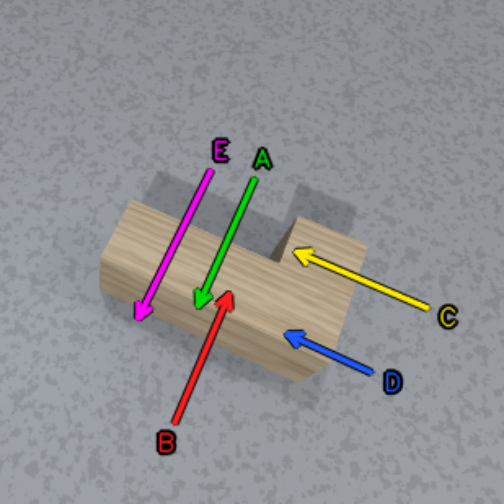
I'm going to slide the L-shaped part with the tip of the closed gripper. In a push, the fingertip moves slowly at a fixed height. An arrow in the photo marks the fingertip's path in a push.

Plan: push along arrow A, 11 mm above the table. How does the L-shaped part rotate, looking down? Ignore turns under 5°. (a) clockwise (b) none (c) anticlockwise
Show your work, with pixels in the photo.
The push goes from (254, 179) to (198, 305).
In the photo, it goes mostly down.
The center of mass is at (234, 287). Projected to the push's height, it's at (231, 292).
The push's line passes left of the center of mass.
Pushing down, left of the center of mass, turns it counterclockwise.
Answer: c
